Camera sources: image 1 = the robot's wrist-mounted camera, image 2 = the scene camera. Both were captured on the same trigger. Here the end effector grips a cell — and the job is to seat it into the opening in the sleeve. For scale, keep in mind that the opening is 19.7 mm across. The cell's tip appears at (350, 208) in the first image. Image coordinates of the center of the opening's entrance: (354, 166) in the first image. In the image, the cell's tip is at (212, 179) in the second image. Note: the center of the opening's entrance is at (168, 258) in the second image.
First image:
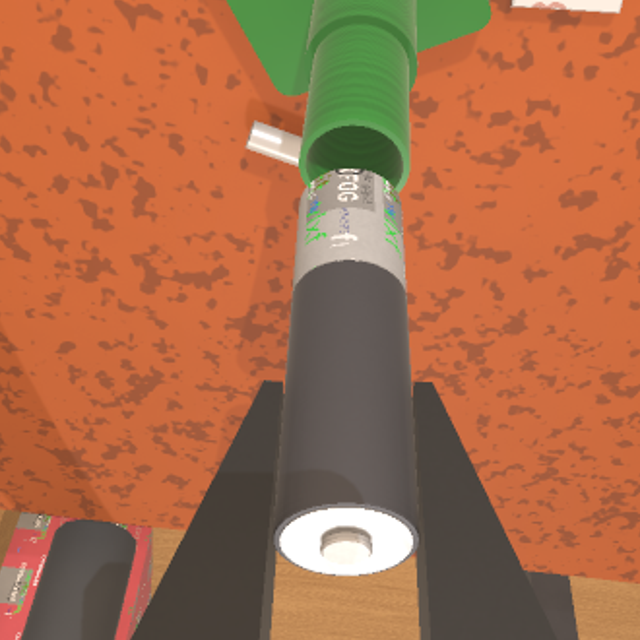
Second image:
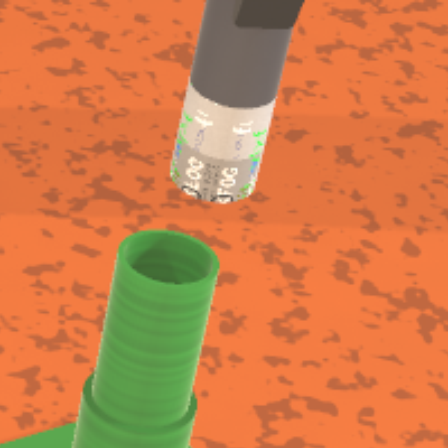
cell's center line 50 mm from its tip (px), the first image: (347, 441)
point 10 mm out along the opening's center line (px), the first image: (352, 197)
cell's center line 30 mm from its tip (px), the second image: (240, 56)
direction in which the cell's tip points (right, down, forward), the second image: [-0.11, 0.73, 0.67]
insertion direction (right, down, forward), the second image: [-0.10, 0.75, 0.65]
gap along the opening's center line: 20.3 mm
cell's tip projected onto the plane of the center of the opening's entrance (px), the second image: (195, 258)
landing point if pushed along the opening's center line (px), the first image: (354, 142)
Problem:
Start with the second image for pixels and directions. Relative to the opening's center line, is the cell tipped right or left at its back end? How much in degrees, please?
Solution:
right, 1 deg
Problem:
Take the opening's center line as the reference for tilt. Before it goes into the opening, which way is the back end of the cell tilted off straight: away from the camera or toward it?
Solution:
The back end is tilted 2° toward the camera.
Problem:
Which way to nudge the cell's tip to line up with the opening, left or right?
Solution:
left
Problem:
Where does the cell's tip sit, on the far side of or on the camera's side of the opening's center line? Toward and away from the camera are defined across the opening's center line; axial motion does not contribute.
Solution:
far side
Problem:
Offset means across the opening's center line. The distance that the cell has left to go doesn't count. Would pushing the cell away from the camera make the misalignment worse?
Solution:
Yes
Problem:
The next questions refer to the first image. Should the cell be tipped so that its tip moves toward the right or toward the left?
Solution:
Its tip should move toward the right.
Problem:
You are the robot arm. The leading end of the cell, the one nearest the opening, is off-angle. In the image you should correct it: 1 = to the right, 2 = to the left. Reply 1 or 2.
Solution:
1
